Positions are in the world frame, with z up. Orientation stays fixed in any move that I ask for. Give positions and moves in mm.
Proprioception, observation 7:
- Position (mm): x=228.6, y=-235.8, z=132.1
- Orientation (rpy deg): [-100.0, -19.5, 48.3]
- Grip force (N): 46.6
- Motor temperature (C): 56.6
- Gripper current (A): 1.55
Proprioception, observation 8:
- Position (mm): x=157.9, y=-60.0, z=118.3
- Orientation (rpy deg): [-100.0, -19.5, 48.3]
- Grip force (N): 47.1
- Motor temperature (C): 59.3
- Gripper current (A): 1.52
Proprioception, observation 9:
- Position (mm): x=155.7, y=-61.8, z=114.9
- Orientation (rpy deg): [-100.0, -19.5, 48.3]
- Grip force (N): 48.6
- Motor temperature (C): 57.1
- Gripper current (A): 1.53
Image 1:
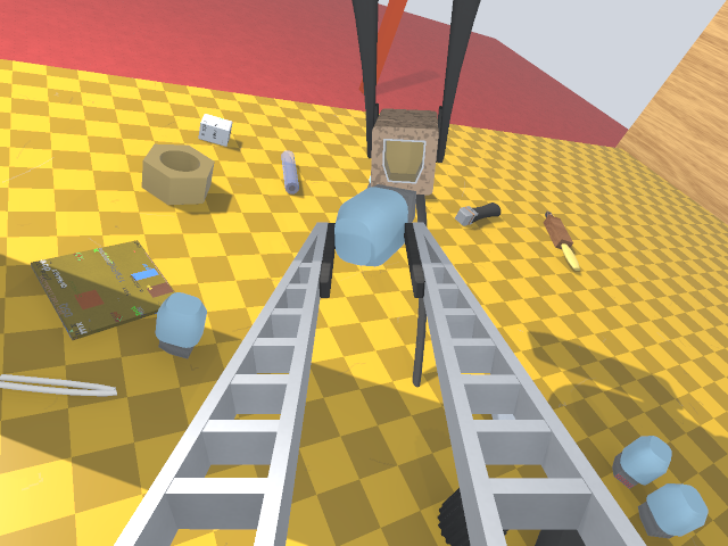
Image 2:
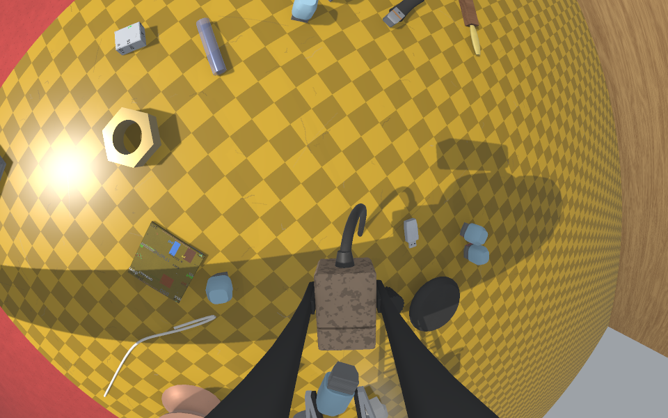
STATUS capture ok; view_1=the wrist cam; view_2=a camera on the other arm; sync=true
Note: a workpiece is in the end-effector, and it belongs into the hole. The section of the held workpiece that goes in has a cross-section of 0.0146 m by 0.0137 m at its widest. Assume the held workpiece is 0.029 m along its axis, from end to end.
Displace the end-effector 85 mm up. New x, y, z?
x=155.7, y=-61.8, z=199.9
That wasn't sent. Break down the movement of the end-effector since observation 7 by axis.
x=-72.9, y=174.0, z=-17.2
